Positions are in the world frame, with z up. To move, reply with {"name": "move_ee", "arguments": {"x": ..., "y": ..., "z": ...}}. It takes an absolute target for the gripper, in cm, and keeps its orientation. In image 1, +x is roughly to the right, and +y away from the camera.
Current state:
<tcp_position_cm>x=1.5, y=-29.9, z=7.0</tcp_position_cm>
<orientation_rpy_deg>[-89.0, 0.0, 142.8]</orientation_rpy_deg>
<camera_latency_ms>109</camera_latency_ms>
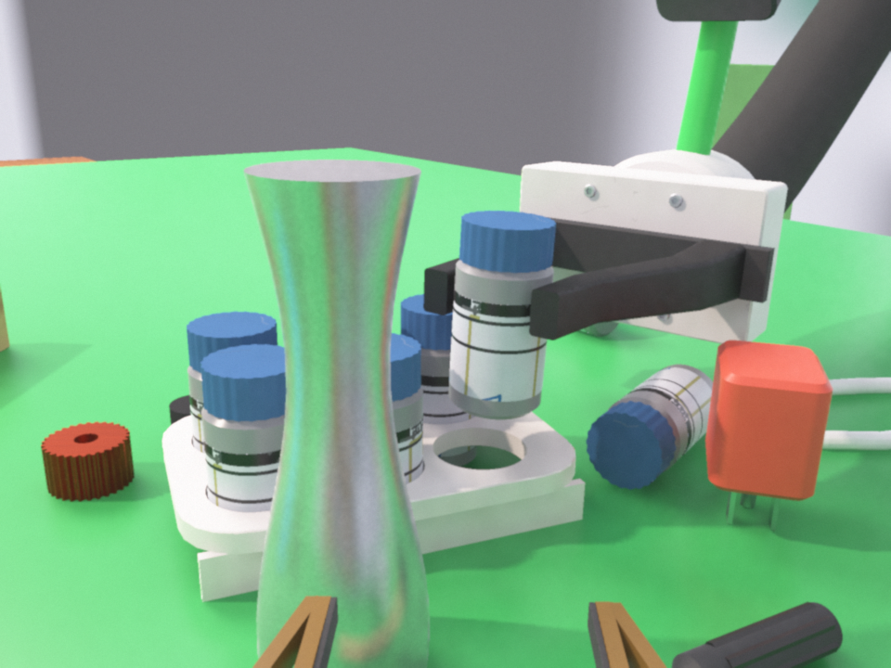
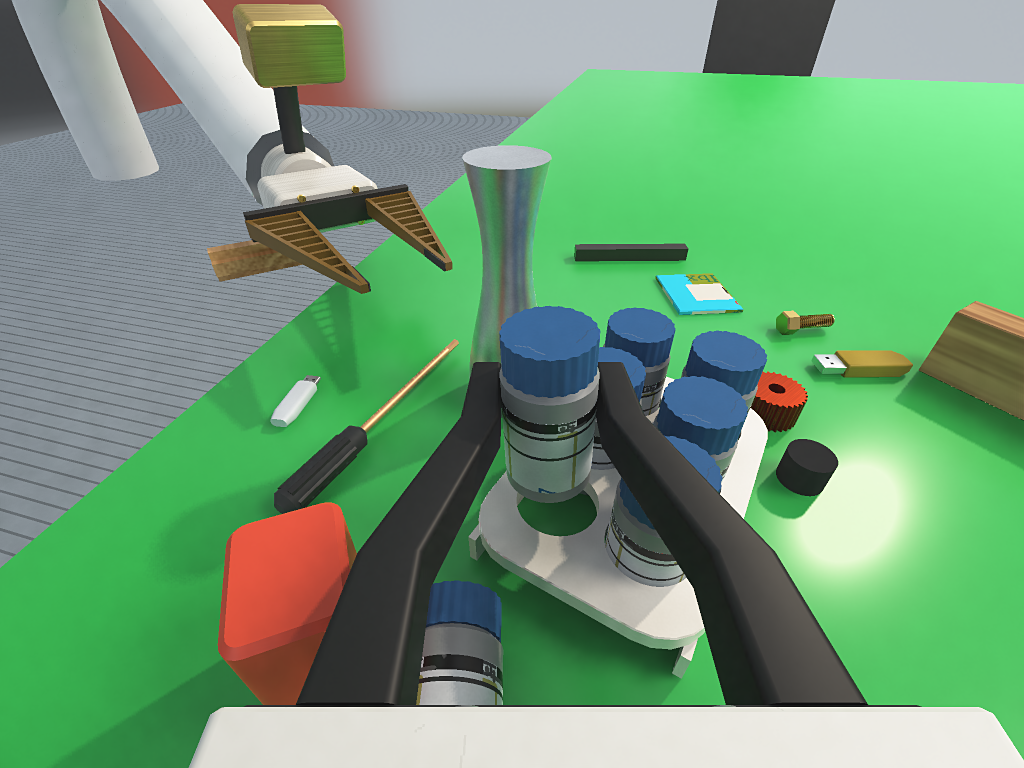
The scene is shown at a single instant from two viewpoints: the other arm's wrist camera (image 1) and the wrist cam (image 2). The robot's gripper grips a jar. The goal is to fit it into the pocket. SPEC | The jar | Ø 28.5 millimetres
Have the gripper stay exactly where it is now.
{"name": "move_ee", "arguments": {"x": 1.5, "y": -29.9, "z": 7.0}}

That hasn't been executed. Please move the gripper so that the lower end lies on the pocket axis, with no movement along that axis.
{"name": "move_ee", "arguments": {"x": 1.1, "y": -29.7, "z": 7.0}}
